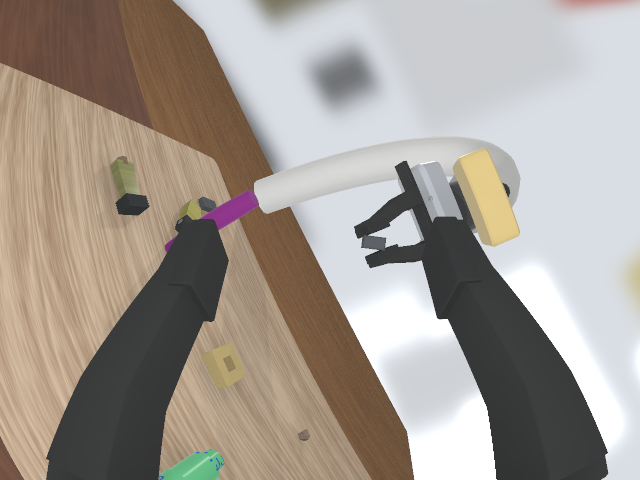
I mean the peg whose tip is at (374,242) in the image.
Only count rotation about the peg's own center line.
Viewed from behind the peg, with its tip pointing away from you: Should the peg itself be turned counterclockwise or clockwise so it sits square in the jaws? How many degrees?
clockwise, 29°
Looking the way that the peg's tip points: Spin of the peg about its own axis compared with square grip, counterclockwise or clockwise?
counterclockwise
